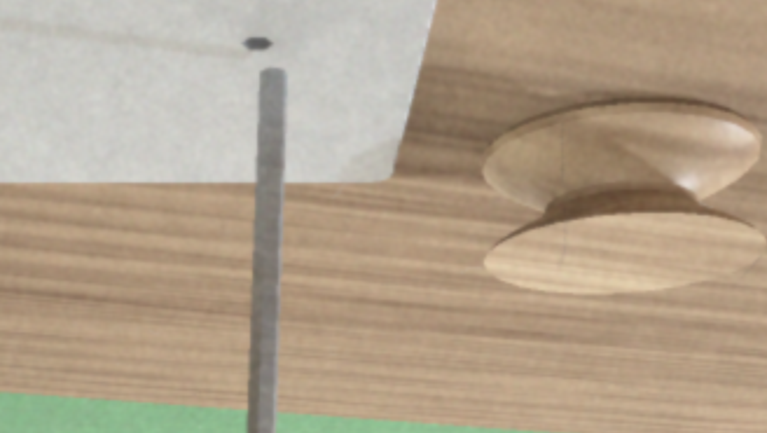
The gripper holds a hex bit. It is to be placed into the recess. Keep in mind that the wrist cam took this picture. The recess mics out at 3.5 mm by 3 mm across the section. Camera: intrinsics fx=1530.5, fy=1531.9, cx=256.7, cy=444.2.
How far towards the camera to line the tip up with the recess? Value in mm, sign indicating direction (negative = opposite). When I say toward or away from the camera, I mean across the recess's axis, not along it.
3.6
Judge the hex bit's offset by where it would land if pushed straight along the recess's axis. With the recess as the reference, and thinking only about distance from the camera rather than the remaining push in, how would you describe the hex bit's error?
Further from the camera than the target
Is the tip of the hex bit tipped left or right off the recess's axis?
Right
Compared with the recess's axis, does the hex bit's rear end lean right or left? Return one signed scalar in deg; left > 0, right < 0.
2
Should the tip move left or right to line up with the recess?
Left
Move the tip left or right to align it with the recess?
Left
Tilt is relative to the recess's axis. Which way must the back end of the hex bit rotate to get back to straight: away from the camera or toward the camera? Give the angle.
Away from the camera, 2°
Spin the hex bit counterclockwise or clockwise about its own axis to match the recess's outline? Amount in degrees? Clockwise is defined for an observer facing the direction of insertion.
Hard to tell from this view: somewhere between 8° clockwise and 29° counterclockwise. I'd look again from closer, or from another side.
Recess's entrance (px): [257, 43]
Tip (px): [273, 72]
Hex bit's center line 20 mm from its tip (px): [267, 250]
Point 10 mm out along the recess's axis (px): [257, 134]
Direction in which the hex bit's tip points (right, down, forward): [0.03, -0.98, 0.20]
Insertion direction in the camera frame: [0.00, -0.99, 0.17]
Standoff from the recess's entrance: 1.6 mm
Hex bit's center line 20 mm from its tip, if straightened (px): [274, 252]
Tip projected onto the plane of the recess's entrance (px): [273, 58]
